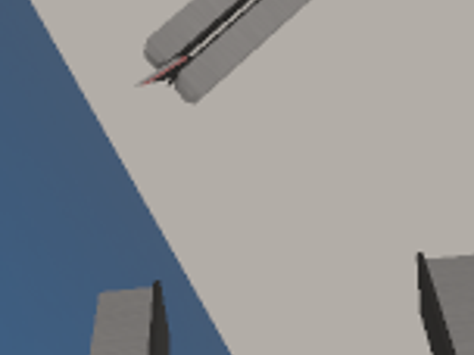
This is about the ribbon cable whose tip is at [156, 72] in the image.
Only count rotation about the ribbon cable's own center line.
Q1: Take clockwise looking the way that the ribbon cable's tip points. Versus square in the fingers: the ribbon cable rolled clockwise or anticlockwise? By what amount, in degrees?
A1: anticlockwise, 12°
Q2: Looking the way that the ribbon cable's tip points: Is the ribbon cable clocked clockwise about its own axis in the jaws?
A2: no
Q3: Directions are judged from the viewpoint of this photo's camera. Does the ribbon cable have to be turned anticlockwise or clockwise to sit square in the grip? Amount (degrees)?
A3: anticlockwise, 12°
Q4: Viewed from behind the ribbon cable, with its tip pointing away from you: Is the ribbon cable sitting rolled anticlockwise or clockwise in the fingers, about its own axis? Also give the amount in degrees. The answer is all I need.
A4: anticlockwise, 12°
